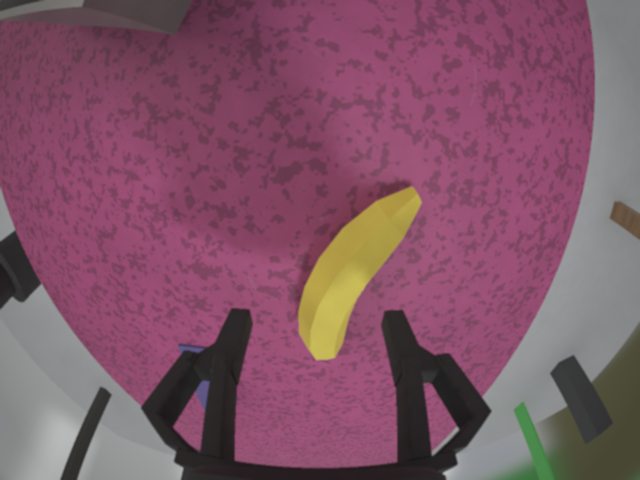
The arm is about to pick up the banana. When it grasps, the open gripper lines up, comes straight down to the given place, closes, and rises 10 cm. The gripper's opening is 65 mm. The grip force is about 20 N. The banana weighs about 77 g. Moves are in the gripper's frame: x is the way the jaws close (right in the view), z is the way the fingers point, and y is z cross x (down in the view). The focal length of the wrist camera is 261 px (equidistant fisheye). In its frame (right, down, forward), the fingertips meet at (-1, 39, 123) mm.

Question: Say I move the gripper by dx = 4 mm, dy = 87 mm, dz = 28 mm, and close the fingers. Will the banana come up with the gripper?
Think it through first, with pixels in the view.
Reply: Open fingertips: (281, 365) and (362, 366)
Their height above the table: 17 mm
Way in: clear.
Between the pads: nothing. They close 5 mm short of it.
Answer: No.
